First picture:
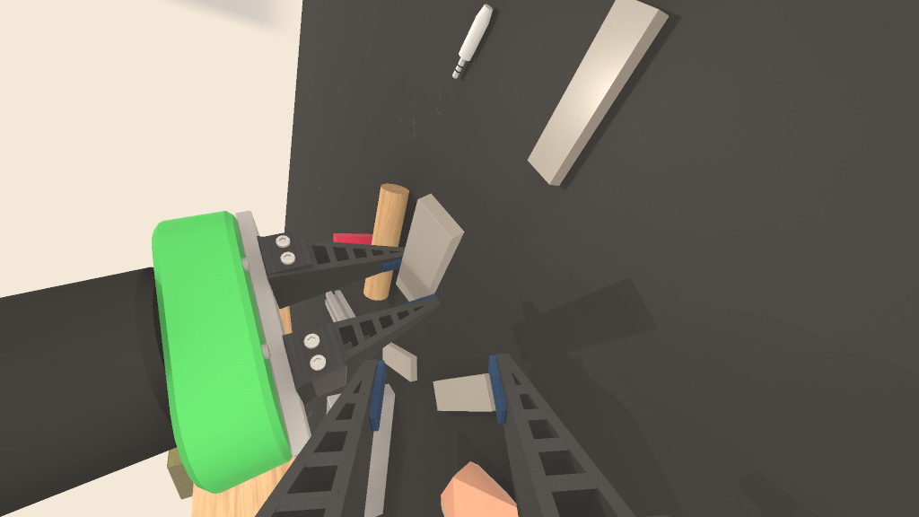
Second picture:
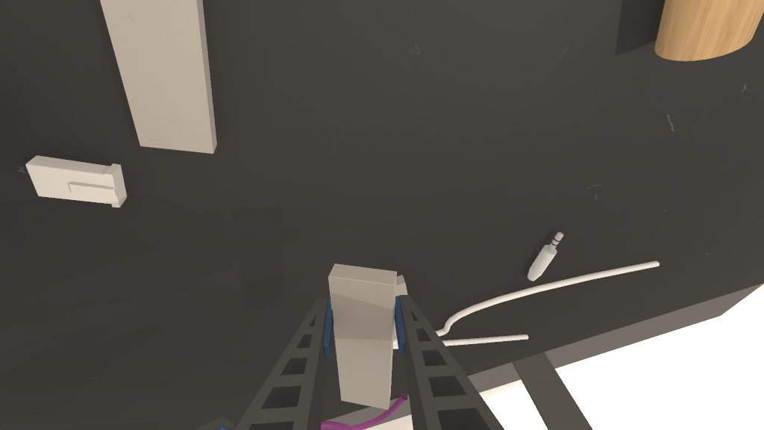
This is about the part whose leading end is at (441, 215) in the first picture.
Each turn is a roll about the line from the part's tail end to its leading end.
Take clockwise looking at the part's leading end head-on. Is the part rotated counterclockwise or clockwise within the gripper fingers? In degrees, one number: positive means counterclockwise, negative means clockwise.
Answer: 14
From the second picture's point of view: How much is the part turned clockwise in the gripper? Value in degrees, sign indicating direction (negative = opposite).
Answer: 14
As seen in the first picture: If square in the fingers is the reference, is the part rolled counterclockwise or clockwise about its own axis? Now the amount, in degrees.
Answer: counterclockwise, 14°
